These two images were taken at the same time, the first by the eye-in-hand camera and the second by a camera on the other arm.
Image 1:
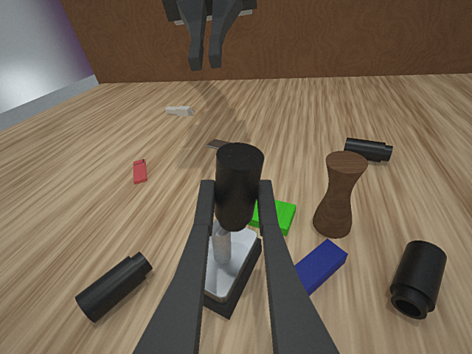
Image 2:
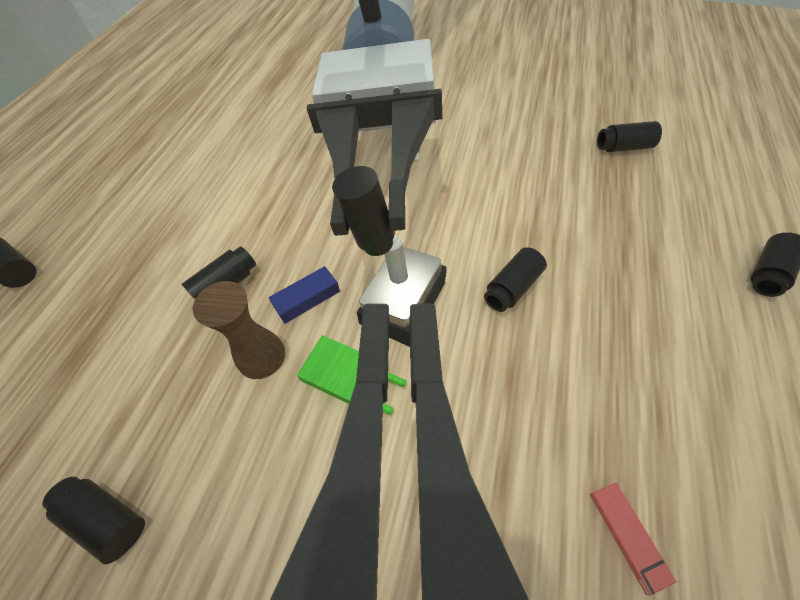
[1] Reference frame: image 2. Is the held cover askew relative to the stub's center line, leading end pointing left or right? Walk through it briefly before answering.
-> Leading end at (378, 244)
30 mm back along its center line: (365, 209)
If it were straight, that would be at (369, 207)
The difference has a component of 4.7 px left
At about 1.82 px/mm, that's 4.7 / 1.82 = 2.6 mm
Its back end leans asin(2.6 / 30) = 5° that way, so its leading end points right
Answer: Right

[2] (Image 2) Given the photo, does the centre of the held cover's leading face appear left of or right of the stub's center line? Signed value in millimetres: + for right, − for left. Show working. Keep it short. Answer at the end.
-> Leading end at (378, 244), stub at (392, 242)
Gap along the axis ≈ 3.1 mm
Pushed straight on, it lands at (379, 247)
Its miss has a component of 13.6 px left
Scale that way ≈ 1.61 px/mm
Offset = 13.6 / 1.61 = 8.4 mm
Answer: -8.4
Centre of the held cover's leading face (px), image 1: (233, 220)
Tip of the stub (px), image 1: (220, 227)
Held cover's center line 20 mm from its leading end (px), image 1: (235, 197)
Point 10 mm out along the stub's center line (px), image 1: (219, 217)
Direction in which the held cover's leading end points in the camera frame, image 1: [-0.08, 0.77, 0.64]
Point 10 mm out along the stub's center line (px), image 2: (389, 231)
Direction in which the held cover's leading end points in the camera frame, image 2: [0.20, 0.52, 0.83]
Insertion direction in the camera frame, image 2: [0.12, 0.56, 0.82]
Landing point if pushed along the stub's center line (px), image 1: (233, 223)

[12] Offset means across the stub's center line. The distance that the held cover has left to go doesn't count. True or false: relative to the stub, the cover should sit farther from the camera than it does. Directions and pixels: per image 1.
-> False

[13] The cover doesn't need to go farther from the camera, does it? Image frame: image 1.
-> No, it doesn't.
